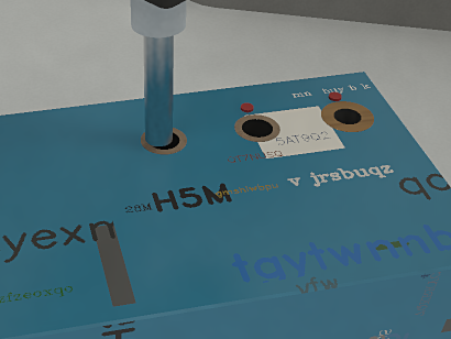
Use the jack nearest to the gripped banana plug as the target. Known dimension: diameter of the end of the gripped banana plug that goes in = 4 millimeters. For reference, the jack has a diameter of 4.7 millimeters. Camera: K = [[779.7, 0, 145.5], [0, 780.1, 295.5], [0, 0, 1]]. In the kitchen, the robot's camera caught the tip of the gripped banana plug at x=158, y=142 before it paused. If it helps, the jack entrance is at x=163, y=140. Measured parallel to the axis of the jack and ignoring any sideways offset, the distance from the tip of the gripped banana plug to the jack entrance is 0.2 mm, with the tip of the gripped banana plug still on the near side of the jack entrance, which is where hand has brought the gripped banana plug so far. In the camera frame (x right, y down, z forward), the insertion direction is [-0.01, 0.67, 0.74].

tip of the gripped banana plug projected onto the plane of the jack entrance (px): x=158, y=143
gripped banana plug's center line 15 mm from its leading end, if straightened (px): x=160, y=48
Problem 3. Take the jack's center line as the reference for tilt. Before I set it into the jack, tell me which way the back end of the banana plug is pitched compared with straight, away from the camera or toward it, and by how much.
Away from the camera by 2.1°
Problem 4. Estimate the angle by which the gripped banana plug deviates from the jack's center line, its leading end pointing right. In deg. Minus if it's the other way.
1.2
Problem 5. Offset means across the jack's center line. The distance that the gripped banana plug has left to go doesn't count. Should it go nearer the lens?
No
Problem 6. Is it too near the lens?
Yes
